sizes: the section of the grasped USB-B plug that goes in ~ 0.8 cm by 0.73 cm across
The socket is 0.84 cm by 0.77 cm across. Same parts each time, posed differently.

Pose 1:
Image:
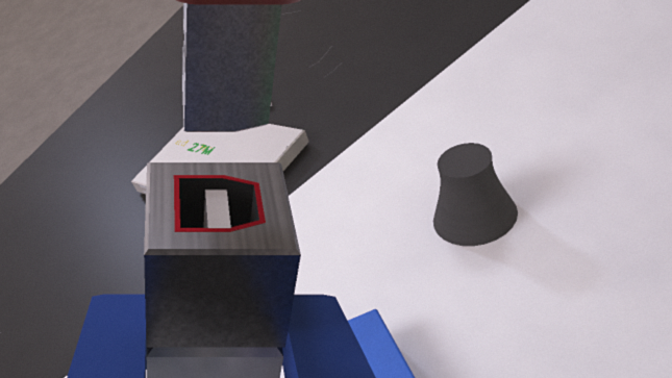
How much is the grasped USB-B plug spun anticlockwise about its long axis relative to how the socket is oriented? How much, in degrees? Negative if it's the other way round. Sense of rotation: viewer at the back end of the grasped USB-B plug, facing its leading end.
0
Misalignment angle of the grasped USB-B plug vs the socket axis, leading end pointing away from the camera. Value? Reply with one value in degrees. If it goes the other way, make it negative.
0

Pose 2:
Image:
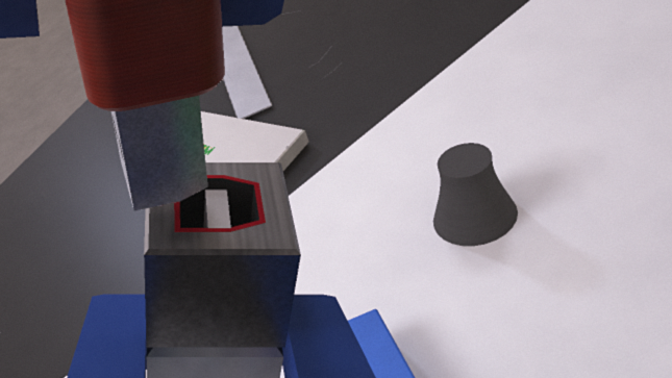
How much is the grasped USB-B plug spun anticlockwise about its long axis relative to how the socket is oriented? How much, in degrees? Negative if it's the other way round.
+11
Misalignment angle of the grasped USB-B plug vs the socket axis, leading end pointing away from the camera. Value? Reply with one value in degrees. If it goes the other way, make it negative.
+2
